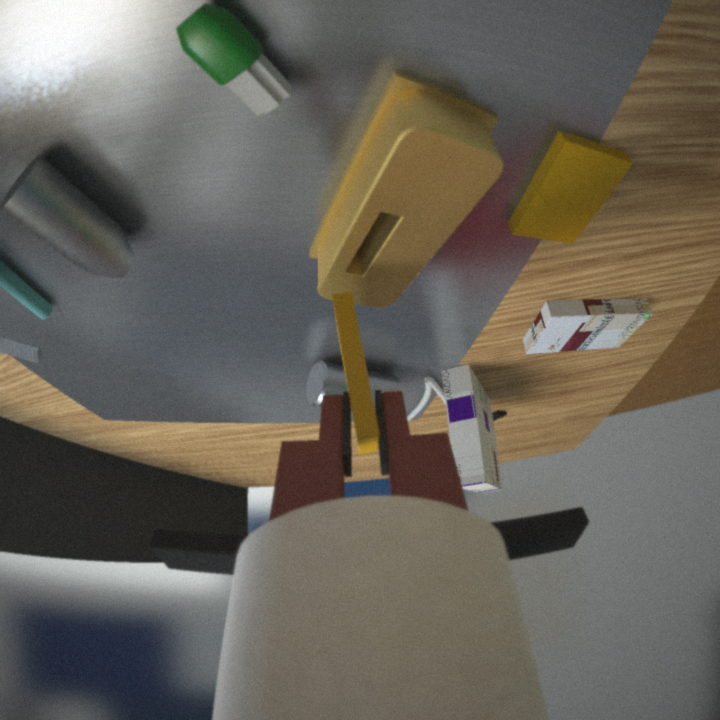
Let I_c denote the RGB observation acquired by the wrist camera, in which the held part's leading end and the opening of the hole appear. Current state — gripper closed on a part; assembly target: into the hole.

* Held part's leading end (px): (344, 314)
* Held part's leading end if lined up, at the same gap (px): (372, 271)
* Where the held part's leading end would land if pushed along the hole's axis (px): (343, 292)
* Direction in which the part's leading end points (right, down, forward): [-0.17, -0.91, 0.37]
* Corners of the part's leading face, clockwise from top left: (331, 294), (351, 290), (354, 331), (338, 334)
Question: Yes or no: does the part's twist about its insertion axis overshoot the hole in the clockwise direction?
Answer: No
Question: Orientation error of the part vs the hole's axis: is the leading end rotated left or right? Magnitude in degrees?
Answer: 7° left
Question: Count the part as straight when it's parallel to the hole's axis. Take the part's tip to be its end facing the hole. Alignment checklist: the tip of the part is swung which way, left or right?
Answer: left
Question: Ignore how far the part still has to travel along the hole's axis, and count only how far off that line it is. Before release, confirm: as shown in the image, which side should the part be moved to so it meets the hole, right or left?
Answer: Right
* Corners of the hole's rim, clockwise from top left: (380, 212), (401, 217), (362, 276), (344, 273)
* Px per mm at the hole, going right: 2.9
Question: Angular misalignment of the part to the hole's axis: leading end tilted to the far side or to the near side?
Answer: Near side
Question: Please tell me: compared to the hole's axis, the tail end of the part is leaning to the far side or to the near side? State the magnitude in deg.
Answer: 3° to the far side
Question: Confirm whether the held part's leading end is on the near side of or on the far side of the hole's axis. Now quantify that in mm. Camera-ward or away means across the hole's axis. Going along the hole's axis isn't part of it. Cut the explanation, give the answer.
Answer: 26 mm to the far side
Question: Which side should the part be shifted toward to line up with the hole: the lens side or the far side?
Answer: the lens side
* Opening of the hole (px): (370, 247)
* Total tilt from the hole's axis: 8°
